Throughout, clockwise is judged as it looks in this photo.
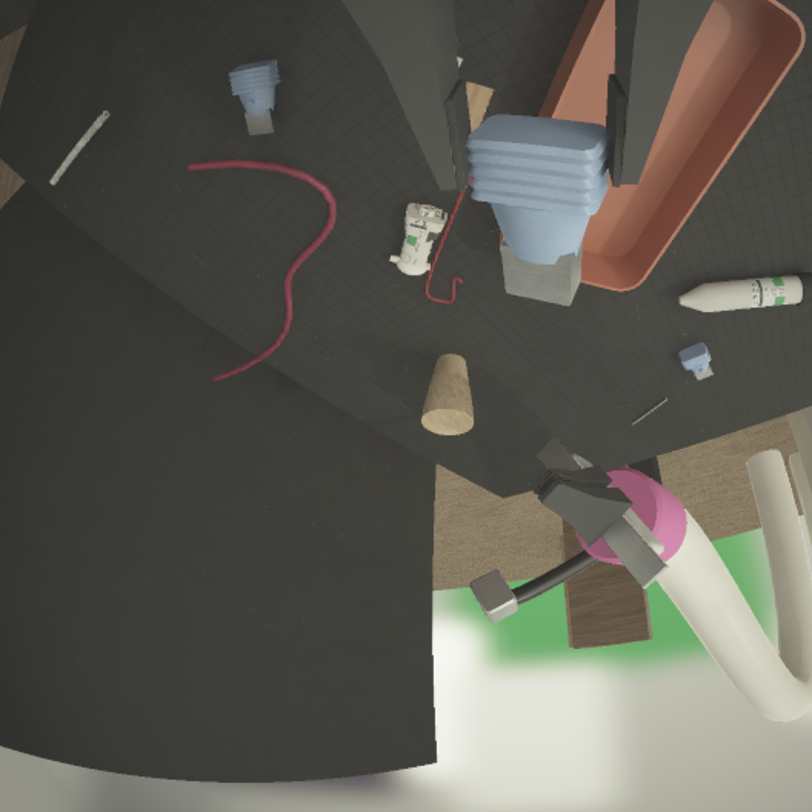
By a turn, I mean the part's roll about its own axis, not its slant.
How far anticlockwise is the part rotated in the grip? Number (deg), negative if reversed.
-19
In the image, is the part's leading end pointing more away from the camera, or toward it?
away
